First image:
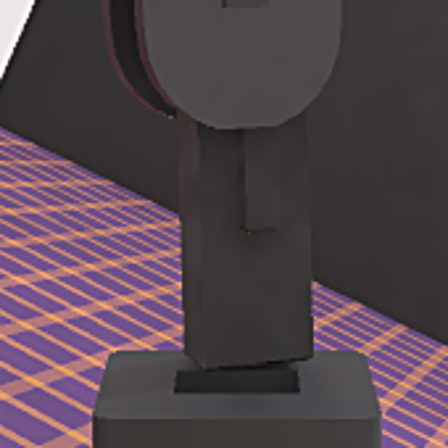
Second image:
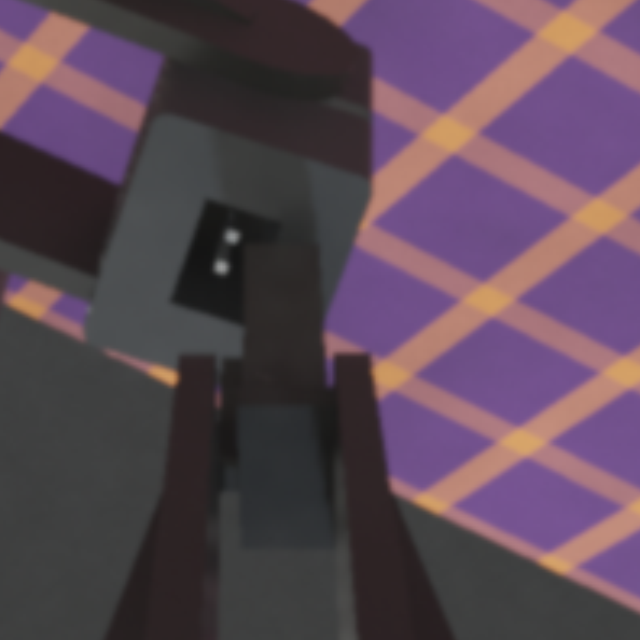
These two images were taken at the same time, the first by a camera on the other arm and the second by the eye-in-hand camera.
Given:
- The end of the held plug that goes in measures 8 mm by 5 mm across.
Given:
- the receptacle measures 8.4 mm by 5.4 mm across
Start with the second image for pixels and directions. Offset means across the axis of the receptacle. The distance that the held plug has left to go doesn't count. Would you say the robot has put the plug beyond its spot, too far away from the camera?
Yes
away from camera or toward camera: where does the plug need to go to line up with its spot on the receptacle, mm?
toward camera, 1.7 mm
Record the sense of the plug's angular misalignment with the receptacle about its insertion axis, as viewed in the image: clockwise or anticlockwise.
anticlockwise
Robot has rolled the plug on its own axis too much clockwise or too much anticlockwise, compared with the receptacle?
anticlockwise
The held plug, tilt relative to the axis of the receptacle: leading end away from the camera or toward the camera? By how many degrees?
Away, 1°
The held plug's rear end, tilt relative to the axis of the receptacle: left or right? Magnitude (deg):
Right, 3°
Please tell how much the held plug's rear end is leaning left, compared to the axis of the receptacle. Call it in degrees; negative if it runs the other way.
-3
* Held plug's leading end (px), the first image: (248, 358)
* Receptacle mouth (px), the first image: (237, 381)
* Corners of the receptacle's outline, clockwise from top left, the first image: (176, 370), (297, 370), (300, 394), (173, 394)
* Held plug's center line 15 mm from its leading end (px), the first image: (242, 146)
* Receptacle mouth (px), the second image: (225, 263)
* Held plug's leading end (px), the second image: (282, 295)
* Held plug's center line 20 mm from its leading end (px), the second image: (286, 469)
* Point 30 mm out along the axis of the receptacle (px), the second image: (184, 545)
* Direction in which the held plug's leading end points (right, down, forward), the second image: [0.03, -0.27, 0.96]
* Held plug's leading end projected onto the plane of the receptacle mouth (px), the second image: (282, 292)
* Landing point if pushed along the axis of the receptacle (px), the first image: (248, 363)
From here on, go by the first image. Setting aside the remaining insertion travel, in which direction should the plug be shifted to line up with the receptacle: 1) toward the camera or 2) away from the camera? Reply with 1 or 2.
1
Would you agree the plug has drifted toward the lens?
No
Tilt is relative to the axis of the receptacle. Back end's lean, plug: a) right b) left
b
